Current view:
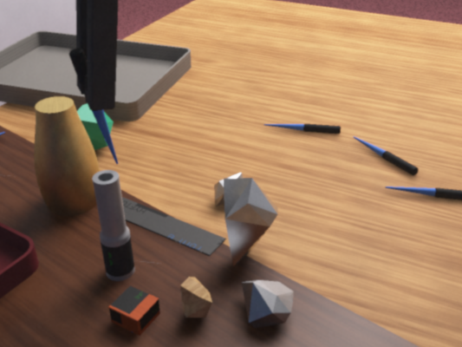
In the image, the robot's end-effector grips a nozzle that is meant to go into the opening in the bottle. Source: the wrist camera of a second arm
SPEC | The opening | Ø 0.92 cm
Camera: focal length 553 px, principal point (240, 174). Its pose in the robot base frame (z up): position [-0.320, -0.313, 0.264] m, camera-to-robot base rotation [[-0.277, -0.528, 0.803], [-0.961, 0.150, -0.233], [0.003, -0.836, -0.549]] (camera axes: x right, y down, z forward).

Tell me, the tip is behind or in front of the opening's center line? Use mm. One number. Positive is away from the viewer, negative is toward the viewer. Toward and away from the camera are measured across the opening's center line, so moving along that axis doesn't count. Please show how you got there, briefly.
Tip at (117, 163), opening at (105, 177)
Gap along the axis ≈ 3.3 mm
Pushed straight in, it lands at (117, 168)
Its miss has a component of 7.0 px away from the viewer
Scale that way ≈ 0.86 px/mm
Offset = 7.0 / 0.86 = 8.1 mm
=> 8.1
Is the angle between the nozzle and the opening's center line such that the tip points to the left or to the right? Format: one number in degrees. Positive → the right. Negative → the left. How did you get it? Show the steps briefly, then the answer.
Tip at (117, 163)
50 mm back along its center line: (90, 91)
If it were straight, that would be at (106, 89)
The difference has a component of 16.3 px to the left
At about 1.8 px/mm, that's 16.3 / 1.8 = 9.1 mm
Its top leans asin(9.1 / 50) = 10° that way, so its tip points to the right
=> 10
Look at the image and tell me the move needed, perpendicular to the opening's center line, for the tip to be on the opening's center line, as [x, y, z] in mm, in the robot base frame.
[-8.0, 8.1, 0.0]
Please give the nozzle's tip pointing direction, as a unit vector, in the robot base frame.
[-0.03, -0.18, -0.98]
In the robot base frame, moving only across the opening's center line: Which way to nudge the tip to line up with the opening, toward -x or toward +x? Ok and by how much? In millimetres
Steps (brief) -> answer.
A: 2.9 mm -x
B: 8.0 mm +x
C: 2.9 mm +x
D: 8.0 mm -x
Move to the right ≈ -8.1 mm, along [-0.01, -1.00, 0.00]
Move away from the viewer ≈ -8.1 mm, along [1.00, -0.01, 0.00]
x: -8.1 × -0.01 + -8.1 × 1.0 = -8.0 mm
=> D
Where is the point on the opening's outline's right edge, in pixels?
(113, 175)
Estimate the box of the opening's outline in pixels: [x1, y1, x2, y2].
[98, 172, 113, 181]
